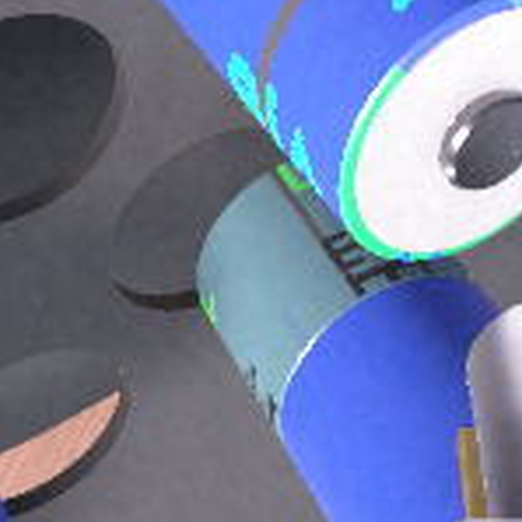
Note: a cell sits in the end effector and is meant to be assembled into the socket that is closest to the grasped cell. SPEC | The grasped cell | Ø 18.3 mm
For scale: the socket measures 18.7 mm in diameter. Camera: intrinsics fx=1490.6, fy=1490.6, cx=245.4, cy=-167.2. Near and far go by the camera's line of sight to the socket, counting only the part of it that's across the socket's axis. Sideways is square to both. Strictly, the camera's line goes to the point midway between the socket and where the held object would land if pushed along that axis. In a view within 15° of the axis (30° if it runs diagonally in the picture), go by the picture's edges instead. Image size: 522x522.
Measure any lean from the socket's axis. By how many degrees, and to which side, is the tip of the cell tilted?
2° to the right
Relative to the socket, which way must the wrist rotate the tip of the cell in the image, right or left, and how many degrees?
Left, 2 degrees
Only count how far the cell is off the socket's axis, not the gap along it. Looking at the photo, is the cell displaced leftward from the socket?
No
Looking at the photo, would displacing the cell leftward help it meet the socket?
Yes
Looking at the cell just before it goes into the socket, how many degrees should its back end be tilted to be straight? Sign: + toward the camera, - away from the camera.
-6°
